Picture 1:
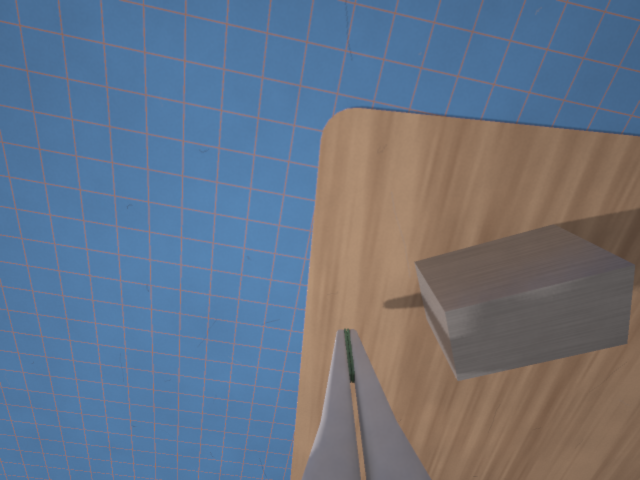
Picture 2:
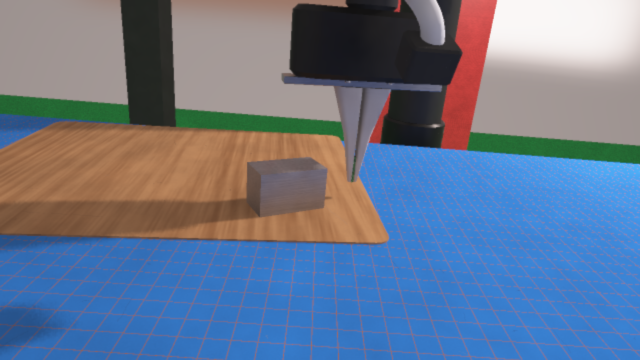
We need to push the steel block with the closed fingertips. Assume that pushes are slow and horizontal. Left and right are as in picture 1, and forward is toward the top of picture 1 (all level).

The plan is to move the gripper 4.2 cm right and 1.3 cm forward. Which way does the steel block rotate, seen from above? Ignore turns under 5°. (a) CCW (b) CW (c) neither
c

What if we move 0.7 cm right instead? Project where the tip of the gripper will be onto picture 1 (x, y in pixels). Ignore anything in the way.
(363, 332)

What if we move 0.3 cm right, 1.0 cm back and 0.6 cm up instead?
(354, 362)

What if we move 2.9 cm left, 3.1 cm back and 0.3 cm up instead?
(278, 391)
